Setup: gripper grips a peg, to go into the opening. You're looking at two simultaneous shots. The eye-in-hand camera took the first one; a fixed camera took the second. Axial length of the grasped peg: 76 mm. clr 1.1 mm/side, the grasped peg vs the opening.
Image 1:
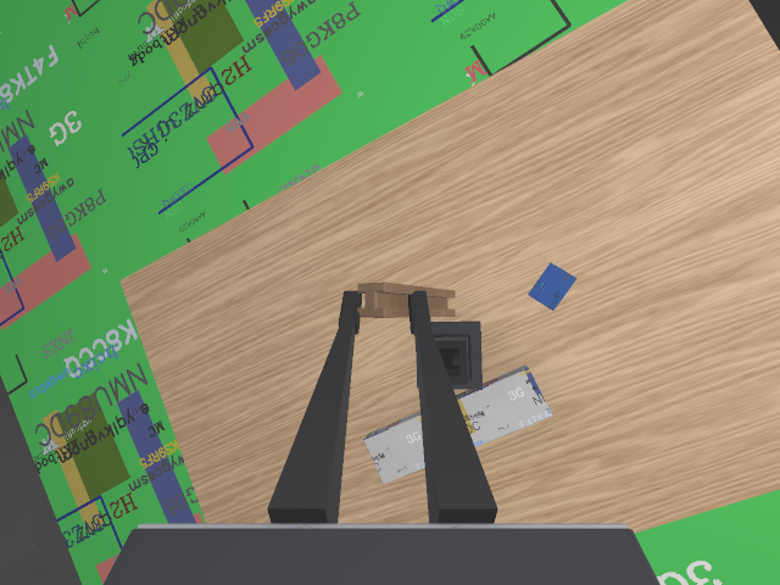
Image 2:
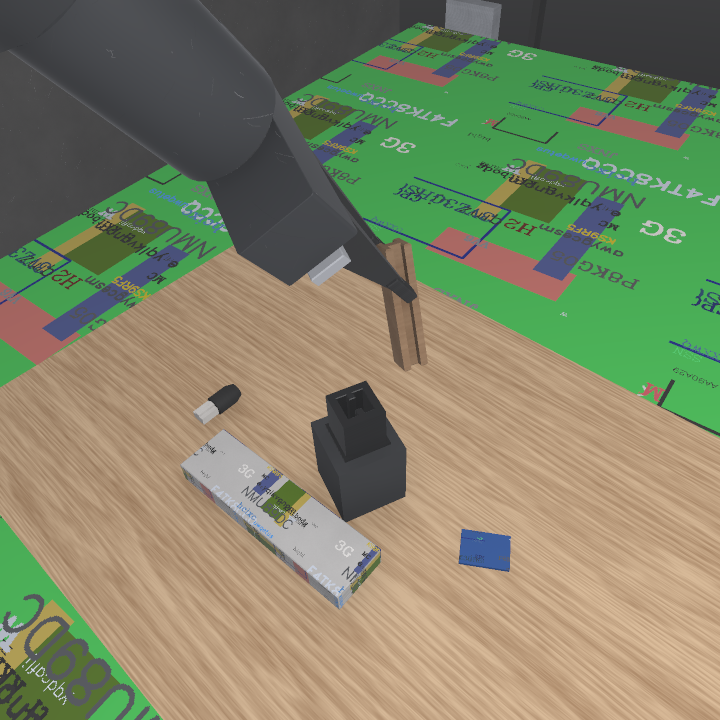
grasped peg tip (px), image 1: [443, 303]
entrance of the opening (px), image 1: [445, 362]
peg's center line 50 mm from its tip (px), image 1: [400, 301]
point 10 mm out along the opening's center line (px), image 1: [444, 364]
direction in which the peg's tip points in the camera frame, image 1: [0.55, 0.03, 0.84]
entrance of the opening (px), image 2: [355, 403]
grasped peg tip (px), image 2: [411, 363]
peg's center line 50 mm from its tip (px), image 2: [399, 286]
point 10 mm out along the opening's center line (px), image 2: [354, 392]
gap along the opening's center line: 19.0 mm
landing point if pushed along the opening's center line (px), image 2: [410, 384]
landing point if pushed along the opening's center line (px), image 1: [445, 304]
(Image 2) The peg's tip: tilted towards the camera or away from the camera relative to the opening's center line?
towards
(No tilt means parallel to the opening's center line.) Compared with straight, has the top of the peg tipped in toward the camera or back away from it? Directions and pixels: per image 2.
It has tipped 19 degrees back away from the camera.
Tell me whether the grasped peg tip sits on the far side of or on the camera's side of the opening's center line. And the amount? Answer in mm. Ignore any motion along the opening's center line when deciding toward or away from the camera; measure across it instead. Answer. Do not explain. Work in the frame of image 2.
far side, 14.6 mm
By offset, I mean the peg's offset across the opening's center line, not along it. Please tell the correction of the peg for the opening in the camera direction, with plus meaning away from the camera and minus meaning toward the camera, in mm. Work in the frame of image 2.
-14.6 mm
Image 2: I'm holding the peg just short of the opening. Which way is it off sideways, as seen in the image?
Right.
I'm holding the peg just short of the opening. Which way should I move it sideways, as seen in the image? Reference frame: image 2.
Left.
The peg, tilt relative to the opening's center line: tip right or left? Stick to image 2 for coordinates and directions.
right
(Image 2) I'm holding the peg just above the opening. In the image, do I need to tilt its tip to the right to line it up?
No
